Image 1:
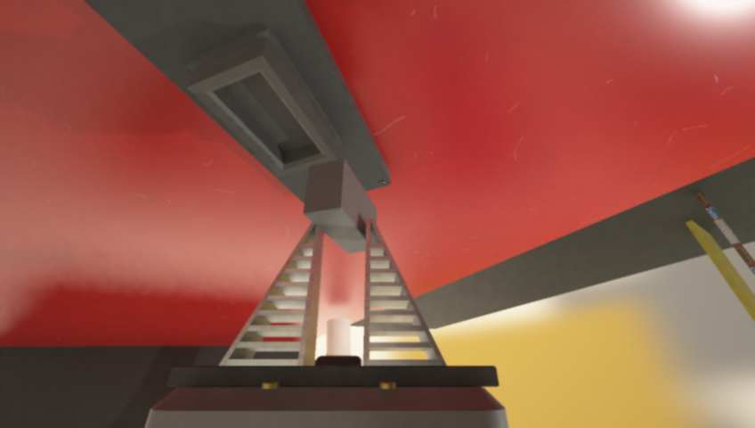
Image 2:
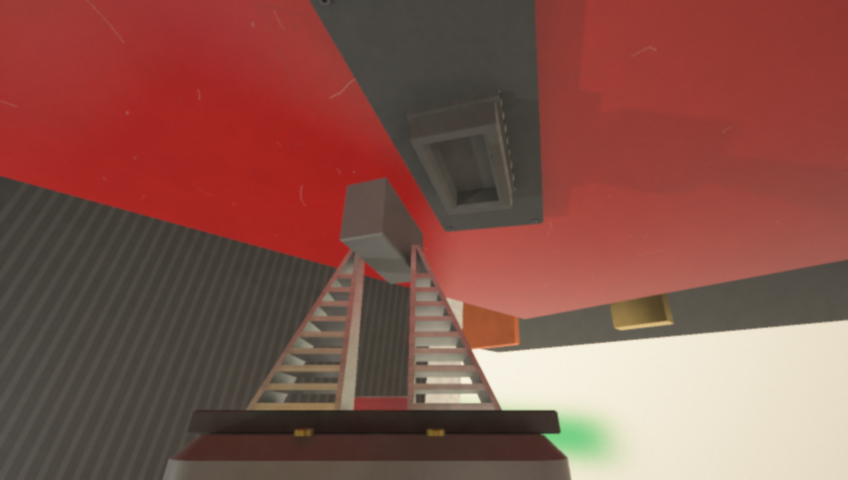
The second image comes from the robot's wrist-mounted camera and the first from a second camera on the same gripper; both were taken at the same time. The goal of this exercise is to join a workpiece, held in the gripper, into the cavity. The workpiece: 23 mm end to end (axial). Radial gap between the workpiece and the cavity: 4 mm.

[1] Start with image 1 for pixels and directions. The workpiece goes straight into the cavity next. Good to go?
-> Not yet. Tilt the workpiece's tail end 4° right and 3° closer to the camera, pivoting on its leading end. Shift the workpiece 34.6 mm left and 4.5 mm closer to the camera. Then push it straight in.

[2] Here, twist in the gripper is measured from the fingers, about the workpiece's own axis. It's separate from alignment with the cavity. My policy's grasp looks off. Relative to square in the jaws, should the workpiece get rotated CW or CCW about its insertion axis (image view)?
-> CW

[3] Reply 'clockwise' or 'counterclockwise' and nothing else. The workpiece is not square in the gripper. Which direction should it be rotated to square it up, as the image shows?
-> clockwise
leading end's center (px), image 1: x=347, y=188
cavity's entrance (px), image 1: x=273, y=129
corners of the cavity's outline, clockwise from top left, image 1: x=210, y=94, x=259, y=74, x=321, y=155, x=283, y=167
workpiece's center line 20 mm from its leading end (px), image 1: x=344, y=228
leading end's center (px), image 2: x=389, y=211
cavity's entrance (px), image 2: x=467, y=178
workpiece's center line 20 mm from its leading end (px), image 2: x=387, y=255
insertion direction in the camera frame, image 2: [0.08, -0.90, 0.44]
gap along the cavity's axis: 28.2 mm
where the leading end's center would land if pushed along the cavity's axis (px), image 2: x=397, y=157
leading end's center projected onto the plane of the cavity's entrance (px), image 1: x=345, y=143
